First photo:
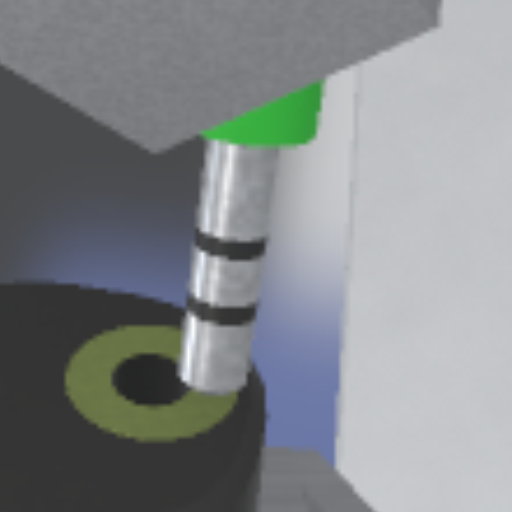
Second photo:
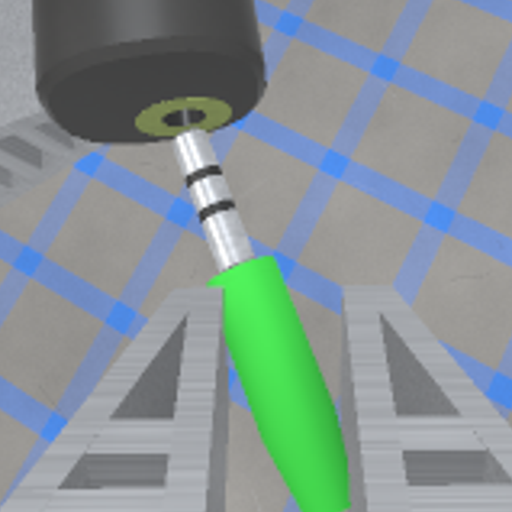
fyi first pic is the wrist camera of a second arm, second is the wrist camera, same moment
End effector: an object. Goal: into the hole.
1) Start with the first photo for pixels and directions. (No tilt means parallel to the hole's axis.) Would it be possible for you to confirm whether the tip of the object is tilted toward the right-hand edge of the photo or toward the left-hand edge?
It is tilted toward the left-hand edge.
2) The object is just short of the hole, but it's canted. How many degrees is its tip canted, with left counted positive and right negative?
+4°
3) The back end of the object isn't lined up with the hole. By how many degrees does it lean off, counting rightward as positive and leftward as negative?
+4°
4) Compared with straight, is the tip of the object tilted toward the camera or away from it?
The tip is tilted 13° toward the camera.
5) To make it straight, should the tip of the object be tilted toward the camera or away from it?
The tip should be tilted 13° away from the camera.
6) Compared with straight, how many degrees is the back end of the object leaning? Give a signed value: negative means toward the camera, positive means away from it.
+13°
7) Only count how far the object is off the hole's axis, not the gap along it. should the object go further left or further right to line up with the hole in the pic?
further left
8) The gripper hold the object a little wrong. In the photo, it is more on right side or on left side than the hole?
Right side
